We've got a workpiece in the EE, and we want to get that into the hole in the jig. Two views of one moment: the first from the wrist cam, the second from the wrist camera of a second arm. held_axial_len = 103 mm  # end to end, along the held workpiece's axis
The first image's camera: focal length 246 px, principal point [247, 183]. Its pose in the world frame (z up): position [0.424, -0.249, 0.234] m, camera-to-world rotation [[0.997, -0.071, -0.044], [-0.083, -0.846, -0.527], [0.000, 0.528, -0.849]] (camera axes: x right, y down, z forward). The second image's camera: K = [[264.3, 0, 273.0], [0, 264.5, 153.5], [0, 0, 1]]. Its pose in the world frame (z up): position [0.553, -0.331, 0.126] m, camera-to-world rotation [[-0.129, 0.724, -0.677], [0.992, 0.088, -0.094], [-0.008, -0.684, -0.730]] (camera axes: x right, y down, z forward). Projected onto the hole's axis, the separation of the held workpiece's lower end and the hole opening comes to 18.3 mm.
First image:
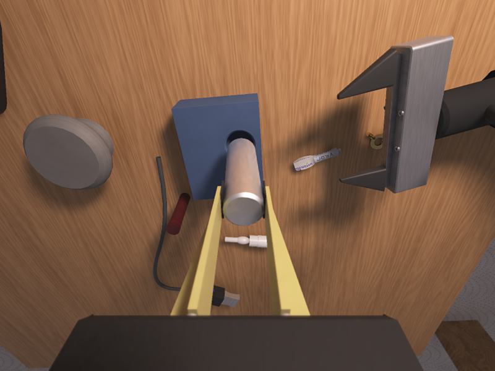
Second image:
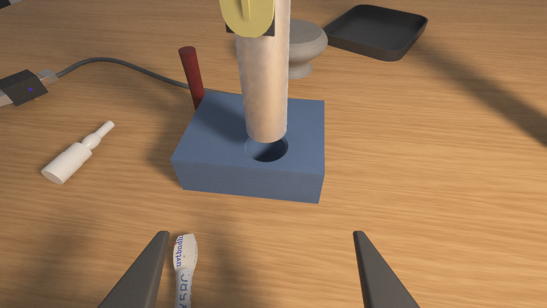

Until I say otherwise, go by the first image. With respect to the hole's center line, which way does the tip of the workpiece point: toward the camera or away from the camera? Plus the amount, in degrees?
0 degrees
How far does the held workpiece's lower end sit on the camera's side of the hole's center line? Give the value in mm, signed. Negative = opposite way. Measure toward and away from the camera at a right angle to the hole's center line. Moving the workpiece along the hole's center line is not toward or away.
1.4
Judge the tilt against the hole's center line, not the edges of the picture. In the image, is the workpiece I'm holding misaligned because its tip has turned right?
No
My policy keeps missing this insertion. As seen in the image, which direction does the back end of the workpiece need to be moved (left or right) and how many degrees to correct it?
Left, 2 degrees
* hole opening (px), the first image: [239, 145]
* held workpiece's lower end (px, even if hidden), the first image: [241, 150]
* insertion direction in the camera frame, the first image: [0.00, -0.53, 0.85]
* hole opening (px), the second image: [266, 145]
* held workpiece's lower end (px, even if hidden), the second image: [266, 130]
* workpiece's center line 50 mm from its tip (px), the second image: [263, 69]
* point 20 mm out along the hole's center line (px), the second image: [265, 126]
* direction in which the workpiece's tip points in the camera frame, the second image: [0.02, 0.65, 0.76]
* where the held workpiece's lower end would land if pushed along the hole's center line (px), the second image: [267, 147]
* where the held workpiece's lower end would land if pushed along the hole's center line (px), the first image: [241, 144]
